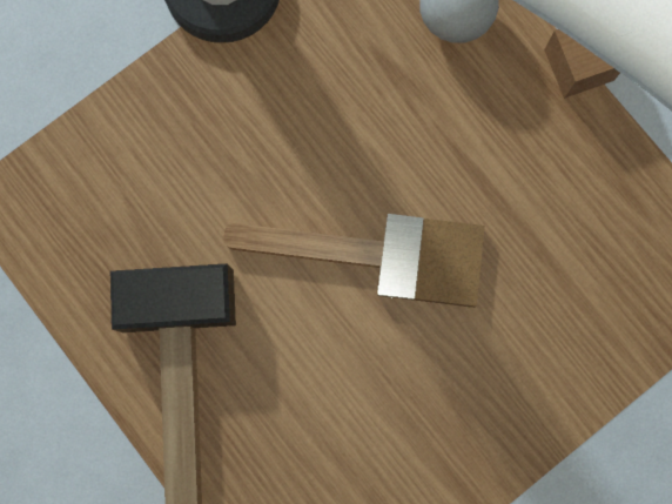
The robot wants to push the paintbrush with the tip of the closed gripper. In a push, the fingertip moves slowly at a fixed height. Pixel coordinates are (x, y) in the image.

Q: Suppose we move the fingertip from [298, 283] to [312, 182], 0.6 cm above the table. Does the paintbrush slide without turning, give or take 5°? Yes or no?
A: No
